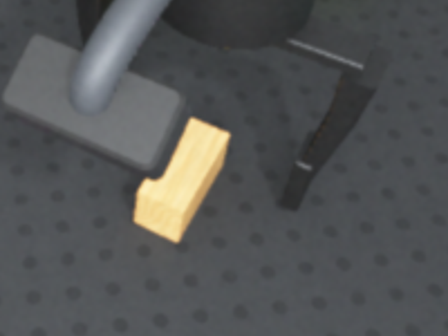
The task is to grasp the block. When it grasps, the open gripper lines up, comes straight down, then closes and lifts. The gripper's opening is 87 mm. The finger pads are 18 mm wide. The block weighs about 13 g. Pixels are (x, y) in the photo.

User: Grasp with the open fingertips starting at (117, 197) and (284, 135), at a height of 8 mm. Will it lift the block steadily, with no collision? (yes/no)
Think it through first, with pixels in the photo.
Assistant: Way in: clear.
The fingers overlap it by 14 mm from their tips.
Width at the pads: 41 mm
Once gripped, the pads press on it head-on.
Weight: about 13 g
Center of mass: (182, 177), 5 mm horizontally from the middle of where it's gripped
The pads can hold that.
Answer: yes
